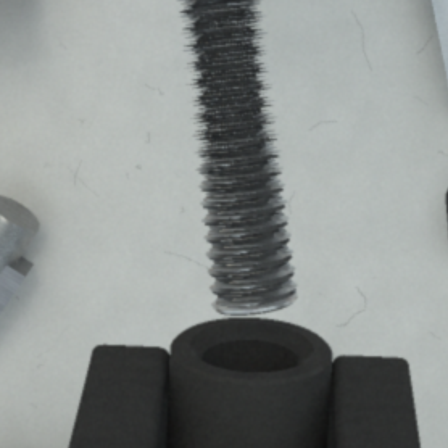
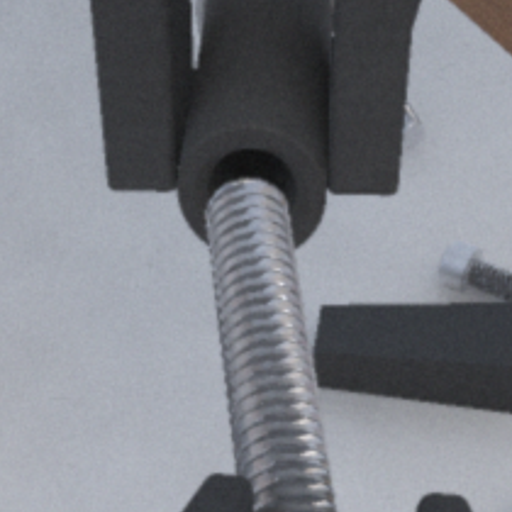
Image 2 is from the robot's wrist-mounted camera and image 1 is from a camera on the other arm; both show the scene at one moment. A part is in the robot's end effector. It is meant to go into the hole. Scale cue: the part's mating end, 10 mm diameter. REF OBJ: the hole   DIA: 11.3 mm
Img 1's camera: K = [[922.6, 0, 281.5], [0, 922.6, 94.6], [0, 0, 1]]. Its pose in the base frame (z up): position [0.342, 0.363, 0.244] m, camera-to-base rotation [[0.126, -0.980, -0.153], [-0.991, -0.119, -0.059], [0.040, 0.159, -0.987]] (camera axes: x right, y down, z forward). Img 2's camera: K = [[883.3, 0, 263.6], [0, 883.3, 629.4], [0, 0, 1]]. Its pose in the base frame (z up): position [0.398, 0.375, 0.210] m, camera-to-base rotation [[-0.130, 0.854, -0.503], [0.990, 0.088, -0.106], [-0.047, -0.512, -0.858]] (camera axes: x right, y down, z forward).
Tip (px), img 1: x=255, y=304
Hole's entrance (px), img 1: x=251, y=345
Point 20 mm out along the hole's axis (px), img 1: x=260, y=176
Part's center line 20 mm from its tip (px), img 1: x=234, y=127
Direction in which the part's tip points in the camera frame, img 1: [0.11, 0.99, 0.02]
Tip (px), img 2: x=246, y=211
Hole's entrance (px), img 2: x=251, y=199
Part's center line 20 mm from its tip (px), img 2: x=265, y=343
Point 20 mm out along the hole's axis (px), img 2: x=240, y=310
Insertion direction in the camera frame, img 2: [0.05, -0.87, 0.48]
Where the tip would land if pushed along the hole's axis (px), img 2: x=249, y=180
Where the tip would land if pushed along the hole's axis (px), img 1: x=253, y=354
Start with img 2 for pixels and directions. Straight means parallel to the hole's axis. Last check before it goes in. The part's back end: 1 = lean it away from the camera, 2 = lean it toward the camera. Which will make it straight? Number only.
2
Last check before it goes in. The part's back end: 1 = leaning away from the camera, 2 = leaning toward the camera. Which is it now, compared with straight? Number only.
1
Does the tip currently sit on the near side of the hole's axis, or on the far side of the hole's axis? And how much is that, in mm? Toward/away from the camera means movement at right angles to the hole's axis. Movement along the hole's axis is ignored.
3 mm to the near side
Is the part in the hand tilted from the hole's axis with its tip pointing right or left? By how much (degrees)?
10° left
